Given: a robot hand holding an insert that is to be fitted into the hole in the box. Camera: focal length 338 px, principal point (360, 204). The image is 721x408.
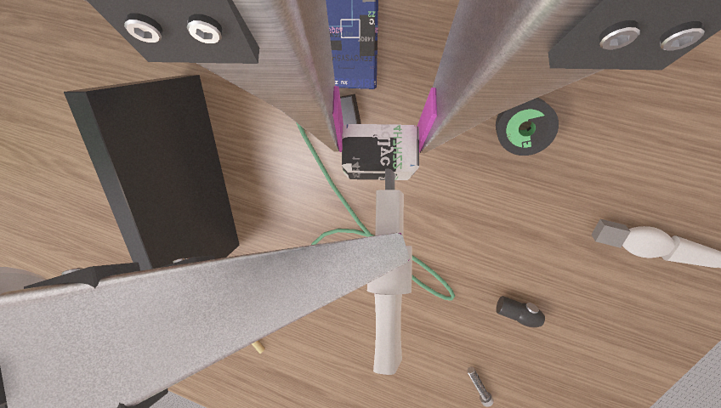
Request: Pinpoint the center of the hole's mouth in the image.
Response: (393, 176)
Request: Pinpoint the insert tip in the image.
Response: (390, 171)
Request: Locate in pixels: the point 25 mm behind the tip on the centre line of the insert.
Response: (389, 245)
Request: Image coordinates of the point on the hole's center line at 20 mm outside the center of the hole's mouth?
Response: (392, 230)
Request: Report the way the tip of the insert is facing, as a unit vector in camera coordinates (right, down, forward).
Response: [0.02, -0.99, 0.11]
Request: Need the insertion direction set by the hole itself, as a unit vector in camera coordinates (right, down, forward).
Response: [0.02, -0.99, 0.11]
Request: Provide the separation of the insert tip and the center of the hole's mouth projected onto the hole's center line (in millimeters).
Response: 0
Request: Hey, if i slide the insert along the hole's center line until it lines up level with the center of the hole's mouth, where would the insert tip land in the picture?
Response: (390, 170)
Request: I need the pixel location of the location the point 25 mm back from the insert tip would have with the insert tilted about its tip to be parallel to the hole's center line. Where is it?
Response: (389, 245)
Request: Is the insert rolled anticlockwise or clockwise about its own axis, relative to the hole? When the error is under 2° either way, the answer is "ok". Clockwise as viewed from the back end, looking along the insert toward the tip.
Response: anticlockwise
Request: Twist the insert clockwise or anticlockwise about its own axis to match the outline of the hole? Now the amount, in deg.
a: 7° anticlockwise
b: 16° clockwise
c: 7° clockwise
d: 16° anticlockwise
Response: b
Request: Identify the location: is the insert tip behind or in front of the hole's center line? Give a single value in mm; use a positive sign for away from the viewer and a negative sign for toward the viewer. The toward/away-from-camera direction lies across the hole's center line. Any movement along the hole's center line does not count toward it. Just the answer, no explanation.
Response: -9
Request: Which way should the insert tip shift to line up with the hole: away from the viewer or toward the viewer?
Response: away
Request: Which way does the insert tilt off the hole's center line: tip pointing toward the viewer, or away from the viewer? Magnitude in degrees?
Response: 0°
